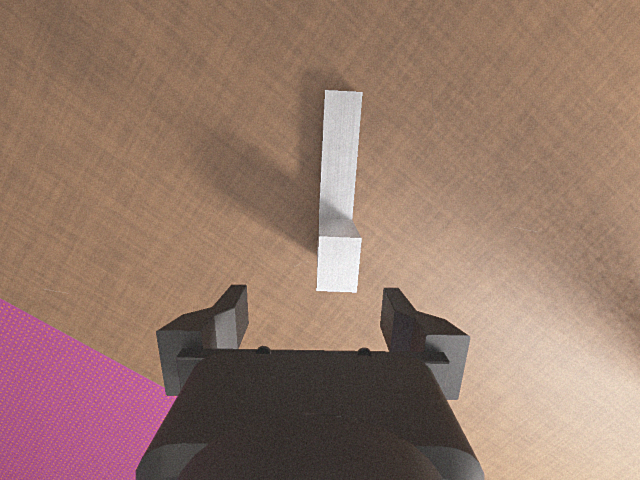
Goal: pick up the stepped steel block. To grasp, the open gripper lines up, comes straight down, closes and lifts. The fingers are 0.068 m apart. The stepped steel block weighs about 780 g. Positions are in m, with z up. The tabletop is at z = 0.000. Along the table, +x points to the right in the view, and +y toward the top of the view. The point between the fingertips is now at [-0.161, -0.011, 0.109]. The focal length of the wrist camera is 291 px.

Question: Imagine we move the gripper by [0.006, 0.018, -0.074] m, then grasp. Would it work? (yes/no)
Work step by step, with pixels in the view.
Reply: Open fingertips: [278, 231] and [370, 233]
Their height above the table: 0.035 m
Way in: clear.
The fingers overlap it by 0.032 m from their tips.
Width at the pads: 0.027 m
Once gripped, the pads press on it head-on.
Weight: about 780 g
Center of mass: [336, 217], 0.008 m horizontally from the middle of where it's gripped
The pads can hold that.
Answer: yes
